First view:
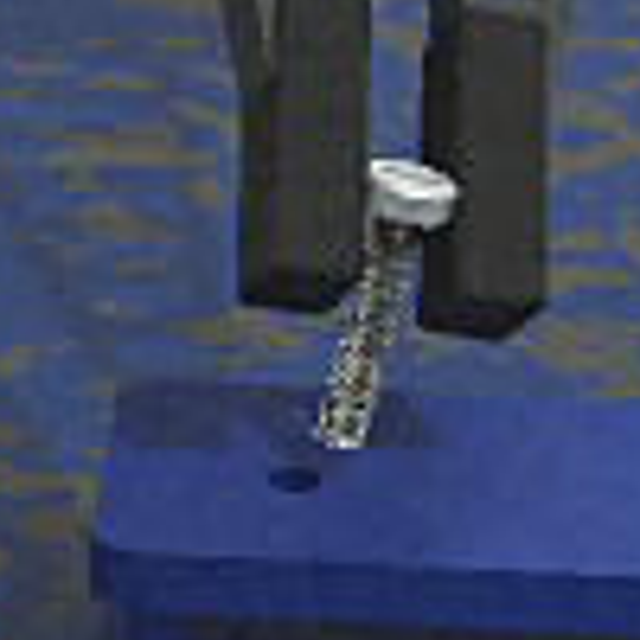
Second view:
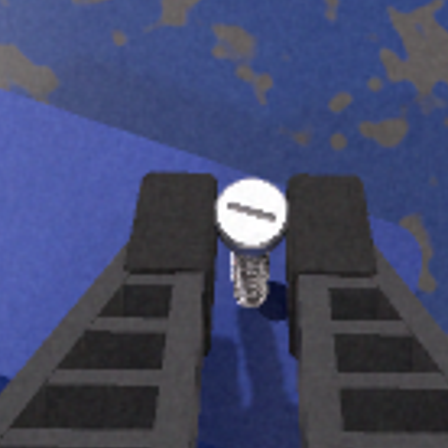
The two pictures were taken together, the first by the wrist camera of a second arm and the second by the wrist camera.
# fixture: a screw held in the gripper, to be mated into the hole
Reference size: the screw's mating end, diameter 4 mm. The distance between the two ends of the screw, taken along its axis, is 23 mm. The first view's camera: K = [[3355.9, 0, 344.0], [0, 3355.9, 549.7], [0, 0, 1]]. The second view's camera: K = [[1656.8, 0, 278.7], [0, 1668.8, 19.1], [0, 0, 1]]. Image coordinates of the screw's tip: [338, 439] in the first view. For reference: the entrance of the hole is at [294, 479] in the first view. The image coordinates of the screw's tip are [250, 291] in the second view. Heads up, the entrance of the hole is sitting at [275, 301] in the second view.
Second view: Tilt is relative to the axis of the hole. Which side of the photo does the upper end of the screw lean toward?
The left.

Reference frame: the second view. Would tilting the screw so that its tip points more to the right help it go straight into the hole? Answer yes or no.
no

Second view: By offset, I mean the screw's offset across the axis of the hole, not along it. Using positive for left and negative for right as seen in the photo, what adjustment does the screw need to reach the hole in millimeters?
-3.6 mm

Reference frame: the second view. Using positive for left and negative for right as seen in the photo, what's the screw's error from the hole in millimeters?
+3.6 mm

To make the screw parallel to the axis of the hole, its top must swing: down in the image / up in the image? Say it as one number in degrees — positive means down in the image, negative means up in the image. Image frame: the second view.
0

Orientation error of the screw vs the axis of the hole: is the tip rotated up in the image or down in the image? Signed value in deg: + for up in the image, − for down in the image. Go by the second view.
0
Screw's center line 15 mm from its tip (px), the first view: [384, 273]
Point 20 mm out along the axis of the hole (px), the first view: [304, 254]
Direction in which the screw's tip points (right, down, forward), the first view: [-0.25, 0.88, 0.41]
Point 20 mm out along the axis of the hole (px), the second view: [318, 240]
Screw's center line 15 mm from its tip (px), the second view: [251, 242]
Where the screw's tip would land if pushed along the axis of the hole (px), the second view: [244, 300]
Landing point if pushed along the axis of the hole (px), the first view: [336, 475]

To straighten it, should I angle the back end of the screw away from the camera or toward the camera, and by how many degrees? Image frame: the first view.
Toward the camera, 3 degrees

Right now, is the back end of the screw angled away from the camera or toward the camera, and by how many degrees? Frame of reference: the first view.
Away from the camera, 3 degrees
